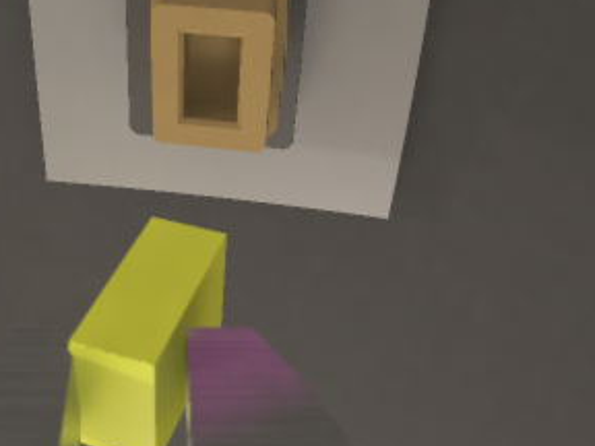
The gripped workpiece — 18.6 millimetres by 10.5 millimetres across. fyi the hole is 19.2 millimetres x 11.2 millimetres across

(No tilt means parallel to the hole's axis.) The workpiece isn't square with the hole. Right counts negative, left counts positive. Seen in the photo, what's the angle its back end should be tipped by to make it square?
-11°

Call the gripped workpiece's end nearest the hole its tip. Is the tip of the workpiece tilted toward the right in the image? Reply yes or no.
yes

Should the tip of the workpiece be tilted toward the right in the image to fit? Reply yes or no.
no

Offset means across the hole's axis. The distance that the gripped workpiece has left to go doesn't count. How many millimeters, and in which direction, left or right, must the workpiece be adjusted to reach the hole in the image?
4.5 mm, left

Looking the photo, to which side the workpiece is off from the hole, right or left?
Right
